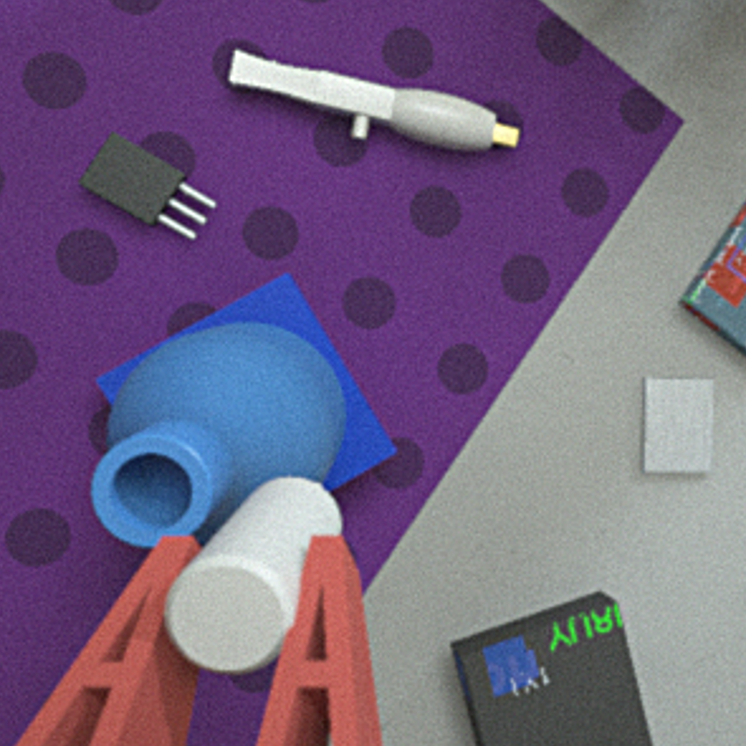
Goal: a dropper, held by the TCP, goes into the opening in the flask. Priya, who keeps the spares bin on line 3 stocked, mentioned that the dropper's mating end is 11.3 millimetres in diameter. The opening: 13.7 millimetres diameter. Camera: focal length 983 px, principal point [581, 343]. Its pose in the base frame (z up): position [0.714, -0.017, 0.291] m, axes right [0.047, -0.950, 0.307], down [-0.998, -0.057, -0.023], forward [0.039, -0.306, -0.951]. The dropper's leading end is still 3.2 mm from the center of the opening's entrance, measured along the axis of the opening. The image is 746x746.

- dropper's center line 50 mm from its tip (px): [234, 607]
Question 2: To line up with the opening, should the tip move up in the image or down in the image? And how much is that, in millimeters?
down, 0.4 mm
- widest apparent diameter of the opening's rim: 83 px
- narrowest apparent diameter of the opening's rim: 77 px
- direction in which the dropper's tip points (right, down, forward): [-0.07, -0.14, 0.99]
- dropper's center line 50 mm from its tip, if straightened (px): [262, 580]
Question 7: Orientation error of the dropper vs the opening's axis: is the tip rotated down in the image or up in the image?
up
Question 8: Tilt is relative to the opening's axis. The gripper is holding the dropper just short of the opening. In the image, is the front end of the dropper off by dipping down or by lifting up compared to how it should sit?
up
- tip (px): [315, 489]
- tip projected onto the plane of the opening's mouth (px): [318, 484]
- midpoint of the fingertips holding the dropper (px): [263, 555]
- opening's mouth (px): [151, 492]
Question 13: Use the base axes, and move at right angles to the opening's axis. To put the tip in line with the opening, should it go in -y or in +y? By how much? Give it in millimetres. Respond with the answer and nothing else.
+y, 27.4 mm
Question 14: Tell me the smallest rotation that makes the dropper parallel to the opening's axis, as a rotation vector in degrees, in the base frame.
[4, 4, 0]
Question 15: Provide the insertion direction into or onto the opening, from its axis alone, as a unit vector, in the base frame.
[0.11, -0.17, -0.98]
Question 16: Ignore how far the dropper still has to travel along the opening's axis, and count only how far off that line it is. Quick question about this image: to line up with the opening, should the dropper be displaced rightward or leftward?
It should be displaced leftward.
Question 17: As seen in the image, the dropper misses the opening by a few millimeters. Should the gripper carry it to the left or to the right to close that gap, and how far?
To the left, 27.9 mm
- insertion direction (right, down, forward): [-0.14, -0.08, 0.99]
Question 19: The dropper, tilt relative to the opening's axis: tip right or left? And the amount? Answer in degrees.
right, 4 degrees
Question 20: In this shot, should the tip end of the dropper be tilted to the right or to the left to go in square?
It should be tilted to the left.
